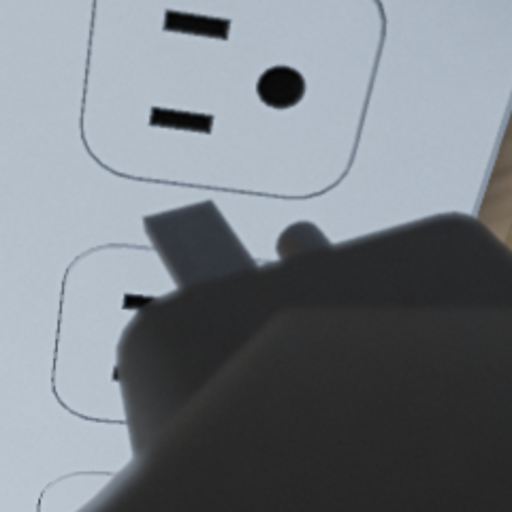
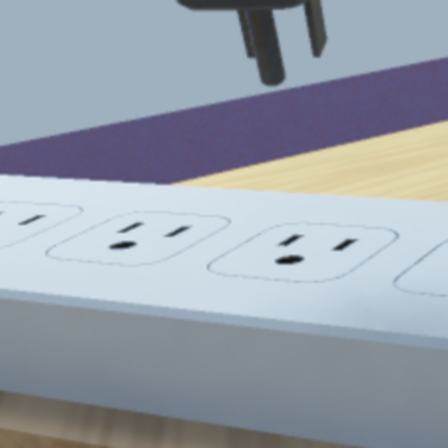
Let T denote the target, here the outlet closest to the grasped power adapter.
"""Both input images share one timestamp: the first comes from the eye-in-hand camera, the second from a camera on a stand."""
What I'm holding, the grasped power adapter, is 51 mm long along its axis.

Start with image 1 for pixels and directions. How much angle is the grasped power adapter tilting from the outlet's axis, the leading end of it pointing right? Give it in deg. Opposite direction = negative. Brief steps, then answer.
Leading end at (238, 256)
10 mm back along its center line: (278, 315)
If it were straight, that would be at (240, 325)
The difference has a component of 37.8 px right
At about 11.75 px/mm, that's 37.8 / 11.75 = 3.2 mm
Its tail end leans asin(3.2 / 10) = 19° that way, so its leading end points left
=> -19
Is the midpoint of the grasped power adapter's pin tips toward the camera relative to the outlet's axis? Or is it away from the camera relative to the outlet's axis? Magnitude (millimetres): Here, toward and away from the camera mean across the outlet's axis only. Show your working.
Image 1: leading end at (238, 256), outlet at (232, 80)
Image 2: leading end at (281, 64), outlet at (304, 250)
Let g be the gap along the axis, d the offset away from image 1's camera, and s the offset to the right in image 1
s ≈ -0.1 mm
In image 1 it looks 16.3 mm out along the axis: 0.46 g + 0.89 d = 16.3
In image 2 it looks 34.1 mm out along the axis: 0.95 g + 0.11 d - 0.28 s = 34.1
Solving: g = 35.9 mm, d = -0.2 mm
=> Toward, 0.2 mm
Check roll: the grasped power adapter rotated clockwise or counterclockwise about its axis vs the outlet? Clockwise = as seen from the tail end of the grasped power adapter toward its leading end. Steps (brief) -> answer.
Across its leading end, its midline runs from (152, 281) to (319, 233)
Matched to the outlet, that would run from (152, 262) to (318, 251)
So it's rolled about 14° counterclockwise
=> Counterclockwise
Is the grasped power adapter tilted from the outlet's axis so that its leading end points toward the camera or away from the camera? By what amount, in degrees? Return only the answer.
Away, 3°
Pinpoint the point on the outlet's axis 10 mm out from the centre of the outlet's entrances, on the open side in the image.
(234, 121)
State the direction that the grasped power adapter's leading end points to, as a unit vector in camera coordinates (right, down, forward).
[-0.45, -0.46, 0.77]
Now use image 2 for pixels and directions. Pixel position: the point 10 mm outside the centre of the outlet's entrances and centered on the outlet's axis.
(298, 201)
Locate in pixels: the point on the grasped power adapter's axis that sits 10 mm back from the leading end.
(271, 13)
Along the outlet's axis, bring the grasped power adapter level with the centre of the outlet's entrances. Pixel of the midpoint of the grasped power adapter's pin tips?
(304, 250)
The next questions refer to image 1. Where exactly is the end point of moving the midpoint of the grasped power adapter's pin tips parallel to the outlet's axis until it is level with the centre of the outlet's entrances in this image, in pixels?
(231, 80)
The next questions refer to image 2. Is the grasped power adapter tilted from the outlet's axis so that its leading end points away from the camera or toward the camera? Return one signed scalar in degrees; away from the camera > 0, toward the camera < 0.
+19
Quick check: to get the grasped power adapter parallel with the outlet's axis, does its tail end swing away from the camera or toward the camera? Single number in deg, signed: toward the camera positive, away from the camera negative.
-19
